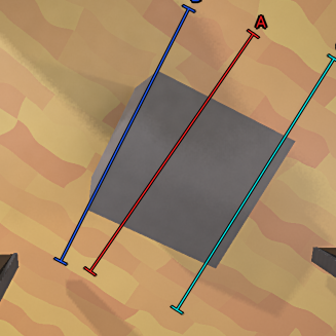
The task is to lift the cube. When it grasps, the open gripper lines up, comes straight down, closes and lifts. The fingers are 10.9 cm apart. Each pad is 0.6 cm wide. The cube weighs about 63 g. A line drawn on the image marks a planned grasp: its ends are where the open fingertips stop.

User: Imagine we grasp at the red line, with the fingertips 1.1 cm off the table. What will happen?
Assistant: It's held firmly, and lifts cleanly.
